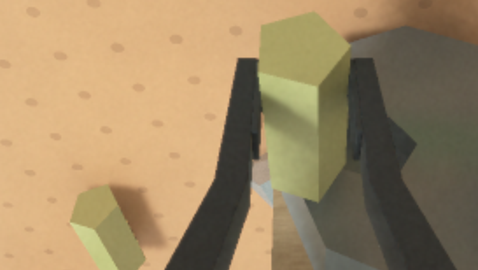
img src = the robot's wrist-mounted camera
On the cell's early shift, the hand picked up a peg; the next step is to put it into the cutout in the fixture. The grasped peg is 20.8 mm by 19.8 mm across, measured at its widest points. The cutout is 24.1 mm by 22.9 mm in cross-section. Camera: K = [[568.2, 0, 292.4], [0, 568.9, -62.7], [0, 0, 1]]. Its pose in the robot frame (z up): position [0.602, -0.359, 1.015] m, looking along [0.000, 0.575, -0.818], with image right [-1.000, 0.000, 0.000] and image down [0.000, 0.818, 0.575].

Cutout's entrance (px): (372, 143)
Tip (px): (304, 164)
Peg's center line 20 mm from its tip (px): (303, 122)
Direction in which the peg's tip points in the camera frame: [0.03, 0.77, 0.63]
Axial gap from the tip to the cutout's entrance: 1.8 mm
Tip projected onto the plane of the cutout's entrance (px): (304, 168)
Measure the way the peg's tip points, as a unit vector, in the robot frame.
[-0.03, 1.00, -0.08]
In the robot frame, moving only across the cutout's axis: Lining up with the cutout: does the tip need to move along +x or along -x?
-x
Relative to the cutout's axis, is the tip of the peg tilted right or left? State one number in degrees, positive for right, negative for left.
+1
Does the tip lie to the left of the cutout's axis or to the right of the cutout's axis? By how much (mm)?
18.2 mm left
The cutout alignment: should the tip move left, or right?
Right
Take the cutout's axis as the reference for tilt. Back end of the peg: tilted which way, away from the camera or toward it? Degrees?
Toward the camera, 5°
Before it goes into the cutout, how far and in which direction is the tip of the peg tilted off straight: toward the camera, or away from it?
5° away from the camera
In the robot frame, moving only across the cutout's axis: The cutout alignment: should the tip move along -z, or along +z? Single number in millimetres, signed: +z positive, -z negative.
-7.7
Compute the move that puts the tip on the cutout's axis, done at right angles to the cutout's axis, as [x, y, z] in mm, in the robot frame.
[-19.5, 0.0, -7.7]
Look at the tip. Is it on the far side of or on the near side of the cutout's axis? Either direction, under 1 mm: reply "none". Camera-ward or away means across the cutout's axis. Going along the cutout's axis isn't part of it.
Near side
